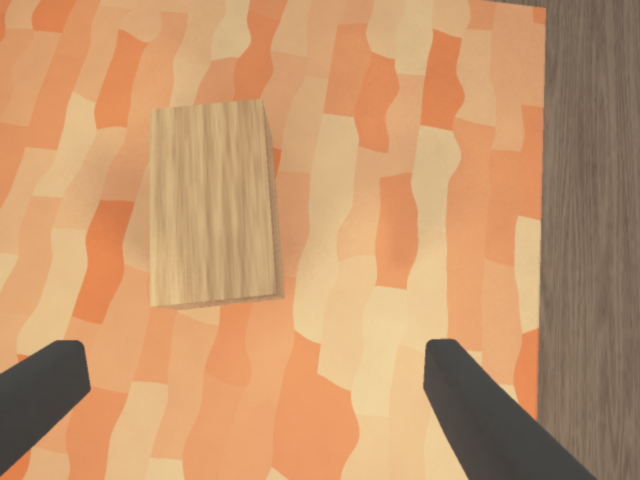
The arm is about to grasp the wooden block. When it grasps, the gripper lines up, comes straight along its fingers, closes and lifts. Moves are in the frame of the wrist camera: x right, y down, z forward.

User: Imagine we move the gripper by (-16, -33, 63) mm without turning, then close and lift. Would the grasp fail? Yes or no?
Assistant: No

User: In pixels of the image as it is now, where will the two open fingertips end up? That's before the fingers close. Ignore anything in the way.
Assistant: (138, 250) and (351, 249)

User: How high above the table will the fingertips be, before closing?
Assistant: 19 mm

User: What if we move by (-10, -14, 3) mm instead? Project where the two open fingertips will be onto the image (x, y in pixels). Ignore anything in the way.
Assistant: (63, 319) and (389, 318)
